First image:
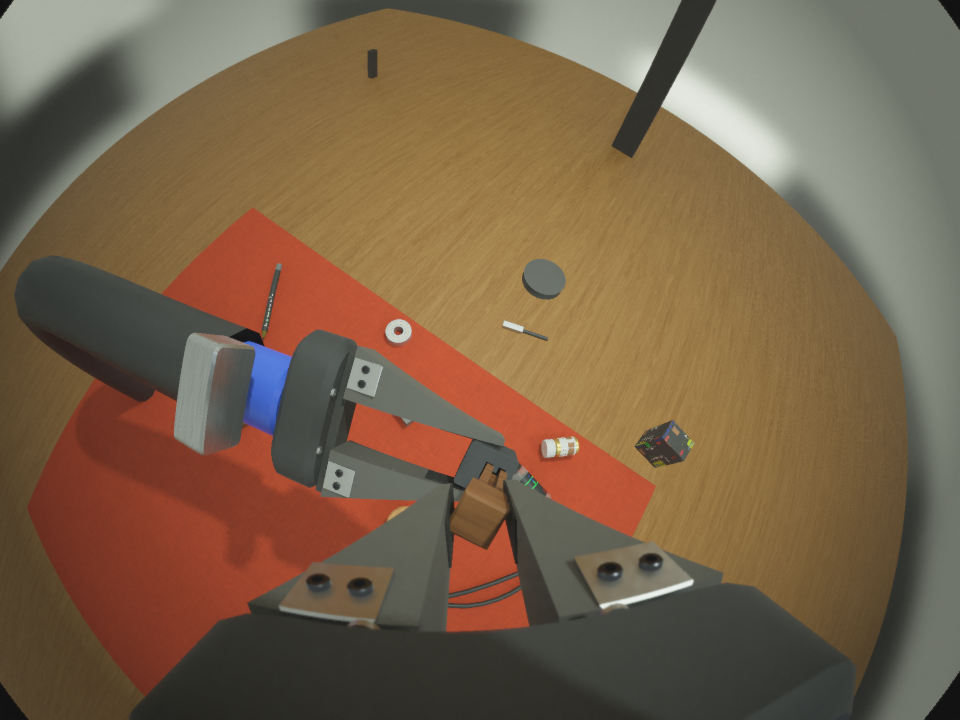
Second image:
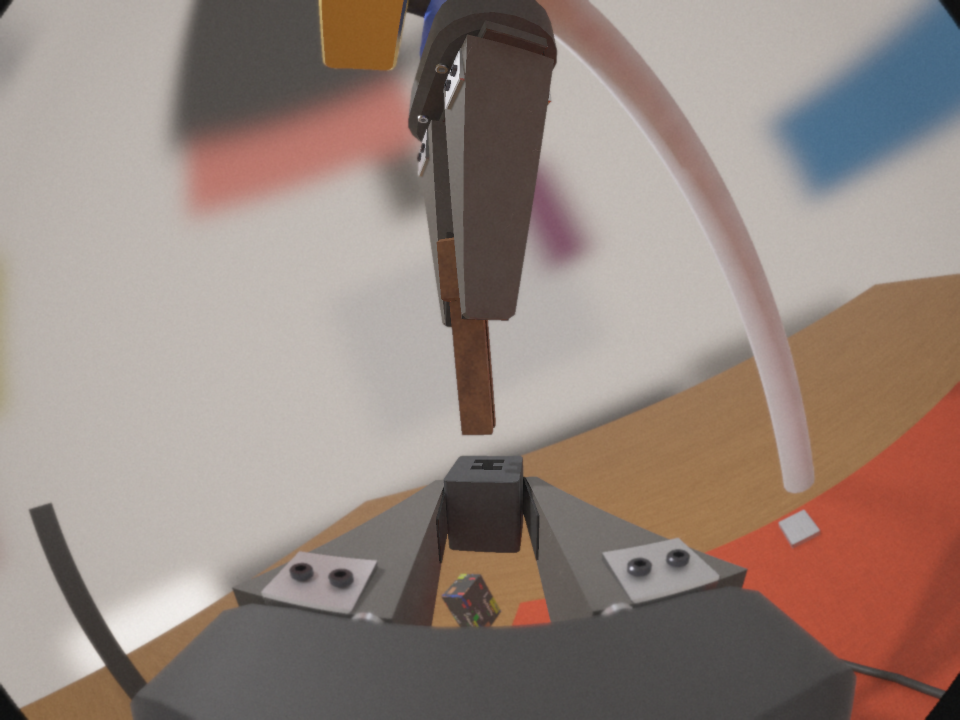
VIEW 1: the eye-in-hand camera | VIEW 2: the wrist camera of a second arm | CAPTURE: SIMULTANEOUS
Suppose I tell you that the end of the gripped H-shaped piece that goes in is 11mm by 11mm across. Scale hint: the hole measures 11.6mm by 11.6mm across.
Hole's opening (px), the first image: (491, 475)
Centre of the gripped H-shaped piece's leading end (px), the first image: (492, 477)
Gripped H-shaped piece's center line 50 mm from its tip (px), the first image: (482, 505)
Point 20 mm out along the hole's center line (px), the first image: (491, 486)
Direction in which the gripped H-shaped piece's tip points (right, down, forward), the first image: [0.12, 0.14, 0.98]
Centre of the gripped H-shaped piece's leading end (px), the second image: (479, 430)
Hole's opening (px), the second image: (487, 464)
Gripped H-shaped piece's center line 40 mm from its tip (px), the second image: (470, 321)
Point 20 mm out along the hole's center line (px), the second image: (485, 413)
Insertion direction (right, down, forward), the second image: [0.04, 1.00, 0.03]
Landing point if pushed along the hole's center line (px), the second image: (481, 464)
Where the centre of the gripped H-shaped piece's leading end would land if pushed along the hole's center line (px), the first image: (492, 470)
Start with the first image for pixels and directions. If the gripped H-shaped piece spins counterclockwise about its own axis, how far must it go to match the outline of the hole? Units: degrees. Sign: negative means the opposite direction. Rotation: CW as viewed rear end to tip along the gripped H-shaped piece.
1
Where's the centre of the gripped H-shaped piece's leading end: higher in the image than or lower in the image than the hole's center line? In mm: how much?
Higher, 2.5 mm
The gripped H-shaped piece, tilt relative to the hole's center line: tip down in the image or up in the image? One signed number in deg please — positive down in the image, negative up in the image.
3
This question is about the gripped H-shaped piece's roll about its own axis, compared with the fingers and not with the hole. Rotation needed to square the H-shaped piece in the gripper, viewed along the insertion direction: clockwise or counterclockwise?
Counterclockwise
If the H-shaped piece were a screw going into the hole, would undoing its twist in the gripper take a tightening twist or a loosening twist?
It would take a loosening twist of 30 degrees.
